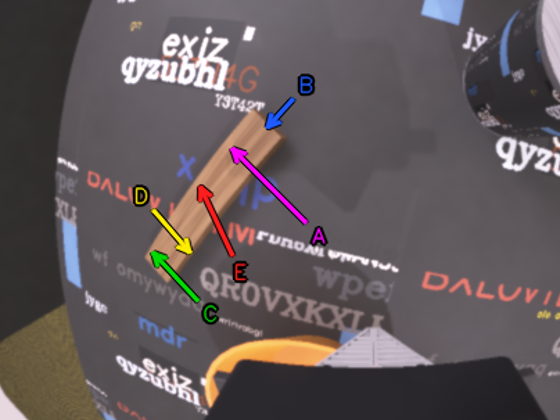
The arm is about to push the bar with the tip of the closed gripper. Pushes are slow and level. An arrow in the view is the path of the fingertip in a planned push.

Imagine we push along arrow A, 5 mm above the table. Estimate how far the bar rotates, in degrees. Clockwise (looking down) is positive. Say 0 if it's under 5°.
-21
